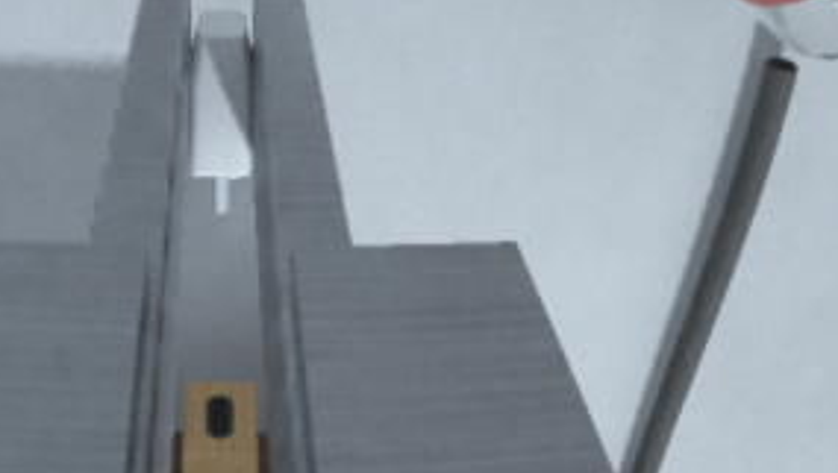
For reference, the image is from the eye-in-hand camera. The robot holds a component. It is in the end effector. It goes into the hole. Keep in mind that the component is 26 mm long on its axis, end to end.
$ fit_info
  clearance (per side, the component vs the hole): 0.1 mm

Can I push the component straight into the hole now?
Yes. It's lined up and straight, so push it straight in.
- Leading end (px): [220, 198]
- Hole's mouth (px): [219, 416]
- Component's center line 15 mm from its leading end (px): [220, 102]
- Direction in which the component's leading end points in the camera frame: [-0.04, 0.92, 0.39]
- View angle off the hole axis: 44°
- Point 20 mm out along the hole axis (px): [219, 327]
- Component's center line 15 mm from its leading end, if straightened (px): [220, 103]
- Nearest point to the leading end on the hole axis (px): [219, 198]
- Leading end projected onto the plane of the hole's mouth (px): [220, 416]
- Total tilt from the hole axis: 1°
